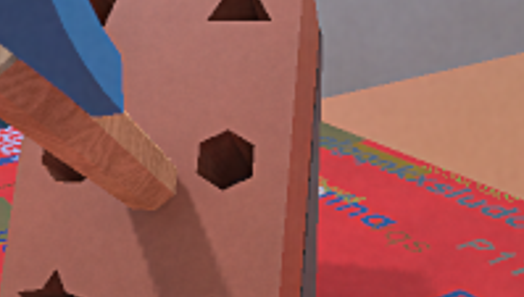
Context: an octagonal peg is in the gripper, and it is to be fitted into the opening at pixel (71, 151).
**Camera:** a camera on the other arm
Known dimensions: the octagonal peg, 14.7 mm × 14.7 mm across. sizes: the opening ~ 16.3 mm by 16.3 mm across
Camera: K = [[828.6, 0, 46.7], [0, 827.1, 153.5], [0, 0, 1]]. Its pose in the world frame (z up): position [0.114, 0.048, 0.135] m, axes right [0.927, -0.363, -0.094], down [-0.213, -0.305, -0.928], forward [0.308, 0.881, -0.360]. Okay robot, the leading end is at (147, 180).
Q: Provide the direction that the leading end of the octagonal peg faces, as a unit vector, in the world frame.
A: [0.55, 0.60, -0.58]
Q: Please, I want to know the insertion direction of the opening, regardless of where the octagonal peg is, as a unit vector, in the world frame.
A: [0.55, 0.60, -0.58]
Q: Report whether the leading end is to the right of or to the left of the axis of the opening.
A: right
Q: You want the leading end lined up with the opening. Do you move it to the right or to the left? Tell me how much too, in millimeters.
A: 20.8 mm left
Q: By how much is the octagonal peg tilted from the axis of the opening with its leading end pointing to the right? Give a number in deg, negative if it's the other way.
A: 0
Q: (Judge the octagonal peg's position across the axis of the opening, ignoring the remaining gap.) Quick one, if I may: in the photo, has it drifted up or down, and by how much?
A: Down, 10.3 mm
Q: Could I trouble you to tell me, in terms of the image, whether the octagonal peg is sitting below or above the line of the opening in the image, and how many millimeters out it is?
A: Below, 10.3 mm
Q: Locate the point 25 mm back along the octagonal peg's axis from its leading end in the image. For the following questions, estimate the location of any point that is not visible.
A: (119, 156)
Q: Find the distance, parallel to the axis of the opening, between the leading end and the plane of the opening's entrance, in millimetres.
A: 4.3 mm
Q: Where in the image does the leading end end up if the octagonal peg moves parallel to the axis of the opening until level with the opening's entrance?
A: (151, 183)
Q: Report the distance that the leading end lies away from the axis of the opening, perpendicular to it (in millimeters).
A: 23.2
